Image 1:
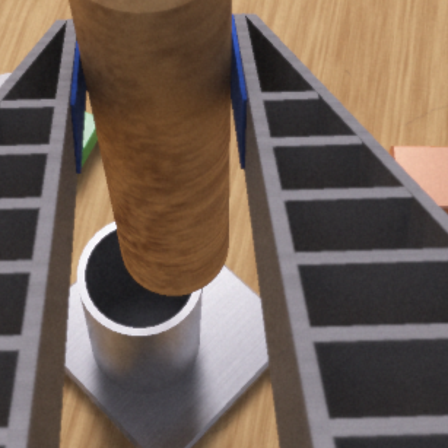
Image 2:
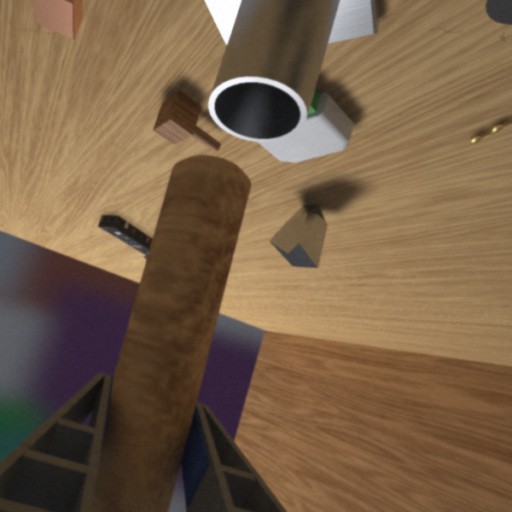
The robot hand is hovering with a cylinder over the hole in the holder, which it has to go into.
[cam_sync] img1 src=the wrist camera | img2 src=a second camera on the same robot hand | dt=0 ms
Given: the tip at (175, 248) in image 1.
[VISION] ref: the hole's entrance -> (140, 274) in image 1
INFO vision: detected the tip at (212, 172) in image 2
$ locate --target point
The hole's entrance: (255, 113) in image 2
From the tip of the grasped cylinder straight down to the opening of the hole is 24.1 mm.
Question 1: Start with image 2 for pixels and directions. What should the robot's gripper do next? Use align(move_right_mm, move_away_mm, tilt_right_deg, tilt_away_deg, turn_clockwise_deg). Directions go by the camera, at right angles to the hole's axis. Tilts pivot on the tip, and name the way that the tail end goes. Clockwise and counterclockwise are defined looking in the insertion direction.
align(6.7, 5.9, -2, 0, 0)
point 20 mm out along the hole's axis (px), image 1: (137, 237)
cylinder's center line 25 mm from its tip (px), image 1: (169, 193)
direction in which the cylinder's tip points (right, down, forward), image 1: [0.06, 0.55, 0.83]
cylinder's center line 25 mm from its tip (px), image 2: (189, 259)
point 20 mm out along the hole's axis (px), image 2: (237, 175)
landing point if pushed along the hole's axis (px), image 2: (236, 94)
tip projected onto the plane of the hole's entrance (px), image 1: (175, 291)
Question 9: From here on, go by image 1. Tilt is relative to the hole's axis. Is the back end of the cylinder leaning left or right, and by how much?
Left, 2°
